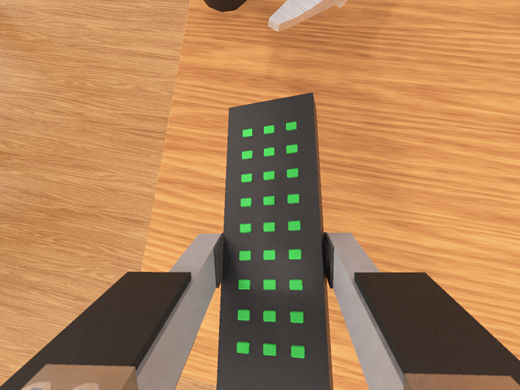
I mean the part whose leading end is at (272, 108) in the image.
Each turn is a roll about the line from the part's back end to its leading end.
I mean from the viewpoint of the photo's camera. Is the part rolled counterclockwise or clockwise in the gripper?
Counterclockwise
